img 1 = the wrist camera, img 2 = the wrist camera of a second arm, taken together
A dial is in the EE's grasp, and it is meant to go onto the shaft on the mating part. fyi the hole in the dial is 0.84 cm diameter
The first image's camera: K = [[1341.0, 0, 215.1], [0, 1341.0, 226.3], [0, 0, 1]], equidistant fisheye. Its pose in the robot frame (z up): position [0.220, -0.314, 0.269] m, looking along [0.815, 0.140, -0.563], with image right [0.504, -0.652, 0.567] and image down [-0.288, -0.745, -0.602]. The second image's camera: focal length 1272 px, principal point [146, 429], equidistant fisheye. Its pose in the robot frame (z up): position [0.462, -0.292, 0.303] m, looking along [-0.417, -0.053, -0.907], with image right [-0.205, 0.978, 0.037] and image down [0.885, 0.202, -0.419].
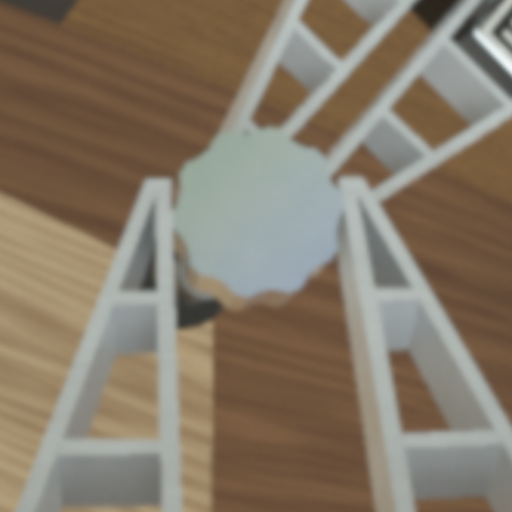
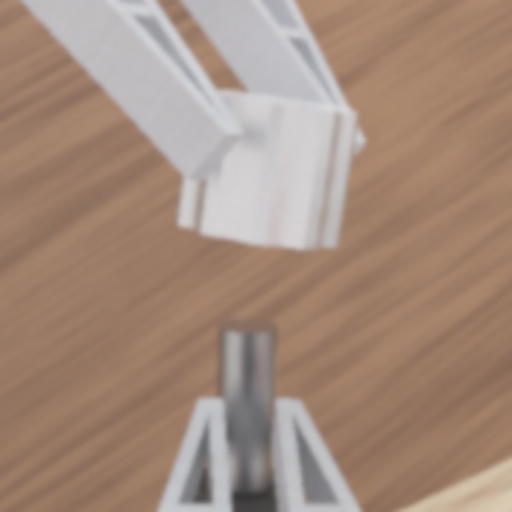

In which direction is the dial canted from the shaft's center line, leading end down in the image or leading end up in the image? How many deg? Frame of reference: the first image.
Down, 3°
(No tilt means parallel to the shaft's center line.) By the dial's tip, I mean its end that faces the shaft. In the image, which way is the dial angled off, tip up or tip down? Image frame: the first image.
Tip down
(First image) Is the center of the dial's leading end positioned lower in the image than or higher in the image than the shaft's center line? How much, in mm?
Higher, 4.3 mm
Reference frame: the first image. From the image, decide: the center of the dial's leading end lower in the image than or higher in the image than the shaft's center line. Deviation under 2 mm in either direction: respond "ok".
Higher
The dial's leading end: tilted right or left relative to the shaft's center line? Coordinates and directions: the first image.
Right
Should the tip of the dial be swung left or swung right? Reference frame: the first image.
It should be swung left.
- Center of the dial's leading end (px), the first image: [248, 232]
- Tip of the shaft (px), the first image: [206, 270]
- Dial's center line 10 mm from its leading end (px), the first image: [254, 220]
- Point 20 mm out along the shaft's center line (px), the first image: [230, 260]
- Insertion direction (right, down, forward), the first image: [-0.16, 0.10, 0.98]
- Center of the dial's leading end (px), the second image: [256, 231]
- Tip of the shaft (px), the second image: [248, 325]
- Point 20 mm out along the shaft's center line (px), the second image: [251, 179]
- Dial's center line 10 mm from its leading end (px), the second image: [267, 154]
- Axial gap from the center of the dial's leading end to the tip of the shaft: 14.0 mm
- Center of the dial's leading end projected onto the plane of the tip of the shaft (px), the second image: [254, 336]
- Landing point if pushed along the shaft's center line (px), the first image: [230, 241]
